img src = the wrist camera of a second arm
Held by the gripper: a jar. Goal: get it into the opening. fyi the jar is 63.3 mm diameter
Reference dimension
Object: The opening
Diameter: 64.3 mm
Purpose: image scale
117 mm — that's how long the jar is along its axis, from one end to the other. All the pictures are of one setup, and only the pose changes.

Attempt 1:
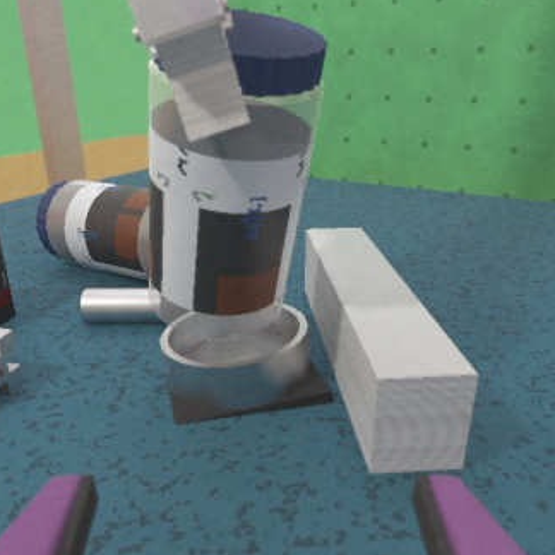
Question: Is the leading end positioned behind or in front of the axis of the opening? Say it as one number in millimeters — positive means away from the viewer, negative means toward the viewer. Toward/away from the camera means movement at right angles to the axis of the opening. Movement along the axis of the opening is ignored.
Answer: 2.8
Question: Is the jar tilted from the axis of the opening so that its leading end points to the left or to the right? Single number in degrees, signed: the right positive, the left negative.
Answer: -11
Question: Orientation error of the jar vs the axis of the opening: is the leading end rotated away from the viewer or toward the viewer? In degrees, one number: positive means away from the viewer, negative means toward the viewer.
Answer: 15
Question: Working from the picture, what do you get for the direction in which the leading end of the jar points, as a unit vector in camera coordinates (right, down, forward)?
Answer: [-0.12, 0.75, 0.65]

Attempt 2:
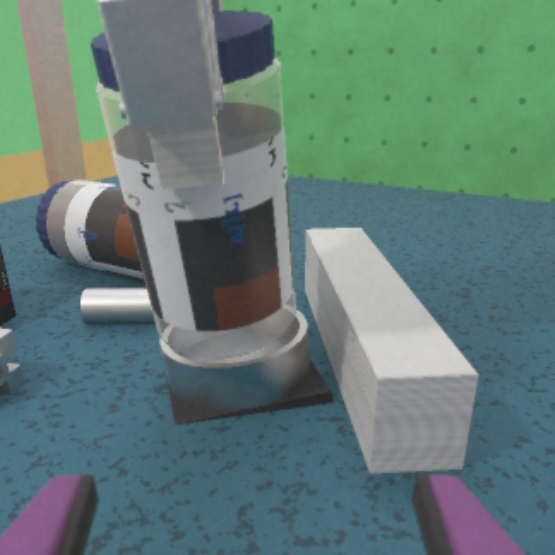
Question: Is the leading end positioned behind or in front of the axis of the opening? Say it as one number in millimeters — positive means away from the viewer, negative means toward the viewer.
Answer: -14.1
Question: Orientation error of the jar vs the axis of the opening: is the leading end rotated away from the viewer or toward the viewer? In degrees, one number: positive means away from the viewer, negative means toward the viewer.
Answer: 11
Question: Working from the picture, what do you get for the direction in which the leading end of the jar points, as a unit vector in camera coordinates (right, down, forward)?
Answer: [0.10, 0.79, 0.61]

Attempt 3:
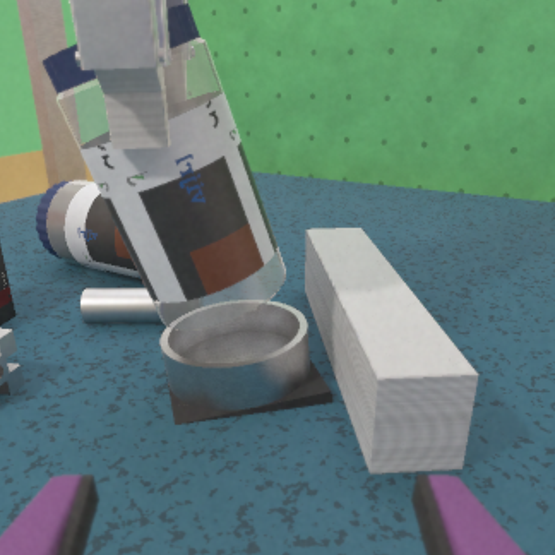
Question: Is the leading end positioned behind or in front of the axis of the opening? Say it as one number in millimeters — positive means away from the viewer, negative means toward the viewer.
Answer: 1.7
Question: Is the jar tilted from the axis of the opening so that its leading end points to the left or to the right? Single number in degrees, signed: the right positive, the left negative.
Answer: 13
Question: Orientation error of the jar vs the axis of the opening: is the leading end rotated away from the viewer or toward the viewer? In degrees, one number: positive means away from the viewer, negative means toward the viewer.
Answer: 0
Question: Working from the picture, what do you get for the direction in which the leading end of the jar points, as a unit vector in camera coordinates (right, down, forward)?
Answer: [0.33, 0.83, 0.45]

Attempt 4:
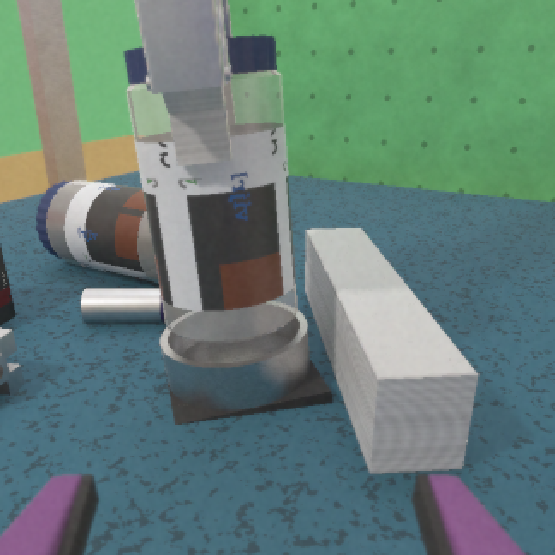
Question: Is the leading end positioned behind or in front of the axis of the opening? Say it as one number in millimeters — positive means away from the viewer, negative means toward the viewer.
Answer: 0.0
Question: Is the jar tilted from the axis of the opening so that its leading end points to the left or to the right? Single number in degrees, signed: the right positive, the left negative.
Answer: -1
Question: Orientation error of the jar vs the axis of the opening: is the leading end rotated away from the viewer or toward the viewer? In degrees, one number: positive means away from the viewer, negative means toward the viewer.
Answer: -3
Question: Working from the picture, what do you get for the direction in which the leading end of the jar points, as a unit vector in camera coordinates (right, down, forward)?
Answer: [0.09, 0.91, 0.41]

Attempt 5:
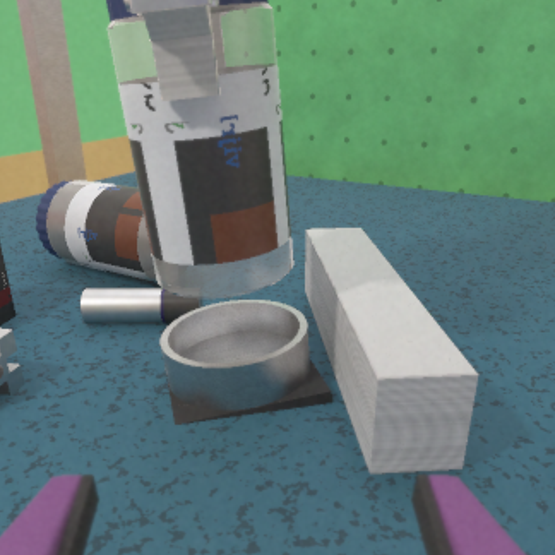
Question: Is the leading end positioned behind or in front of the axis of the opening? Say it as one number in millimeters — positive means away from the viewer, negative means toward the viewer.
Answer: 0.0
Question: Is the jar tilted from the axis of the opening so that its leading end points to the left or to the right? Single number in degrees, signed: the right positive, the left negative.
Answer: 0
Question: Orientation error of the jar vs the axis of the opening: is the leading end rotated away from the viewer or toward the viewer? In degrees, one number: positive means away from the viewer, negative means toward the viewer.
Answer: 0
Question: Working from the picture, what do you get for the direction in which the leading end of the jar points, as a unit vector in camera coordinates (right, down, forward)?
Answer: [0.11, 0.88, 0.45]

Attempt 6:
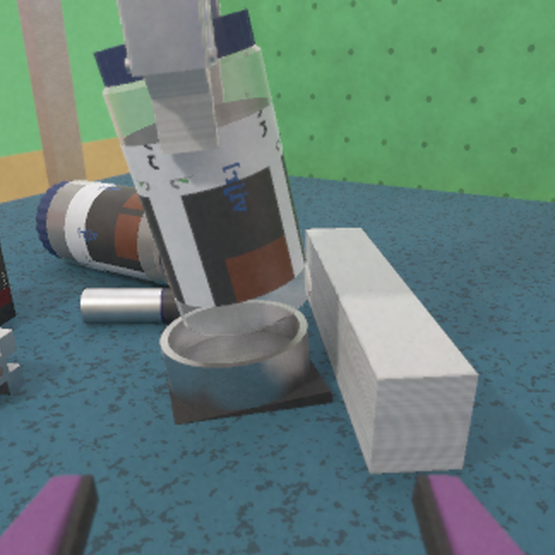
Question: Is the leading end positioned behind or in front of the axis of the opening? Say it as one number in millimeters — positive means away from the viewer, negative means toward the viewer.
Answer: -0.9
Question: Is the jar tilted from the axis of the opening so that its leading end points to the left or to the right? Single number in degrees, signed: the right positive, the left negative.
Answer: 8
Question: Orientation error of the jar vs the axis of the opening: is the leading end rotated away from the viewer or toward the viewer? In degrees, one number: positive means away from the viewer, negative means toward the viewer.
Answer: 2
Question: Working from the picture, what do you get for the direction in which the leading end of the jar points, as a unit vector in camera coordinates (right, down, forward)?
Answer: [0.24, 0.84, 0.48]

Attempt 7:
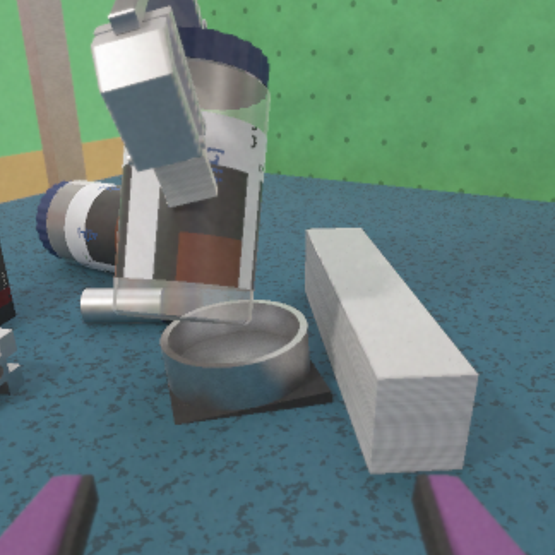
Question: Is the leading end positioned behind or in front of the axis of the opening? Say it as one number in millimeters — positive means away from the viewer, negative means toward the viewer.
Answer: -8.3
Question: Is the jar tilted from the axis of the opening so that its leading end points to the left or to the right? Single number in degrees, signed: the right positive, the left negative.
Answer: -14
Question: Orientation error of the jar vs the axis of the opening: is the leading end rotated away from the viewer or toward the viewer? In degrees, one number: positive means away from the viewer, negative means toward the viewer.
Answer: -24
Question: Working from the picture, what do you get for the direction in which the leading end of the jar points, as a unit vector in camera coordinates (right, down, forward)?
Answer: [-0.09, 1.00, 0.04]

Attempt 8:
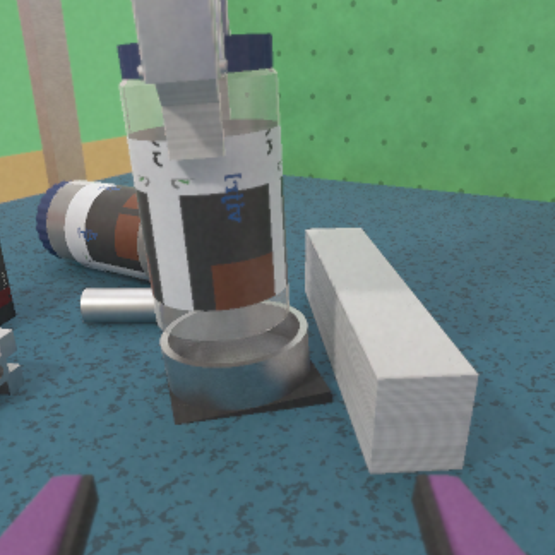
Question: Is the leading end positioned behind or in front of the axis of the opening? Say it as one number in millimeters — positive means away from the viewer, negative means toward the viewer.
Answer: -0.2
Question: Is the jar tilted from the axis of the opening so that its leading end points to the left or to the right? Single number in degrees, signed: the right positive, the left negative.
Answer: -2
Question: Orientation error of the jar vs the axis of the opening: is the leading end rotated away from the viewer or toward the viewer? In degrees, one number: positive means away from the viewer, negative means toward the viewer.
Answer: -1
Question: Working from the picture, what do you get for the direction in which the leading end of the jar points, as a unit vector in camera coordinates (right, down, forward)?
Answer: [0.07, 0.90, 0.44]
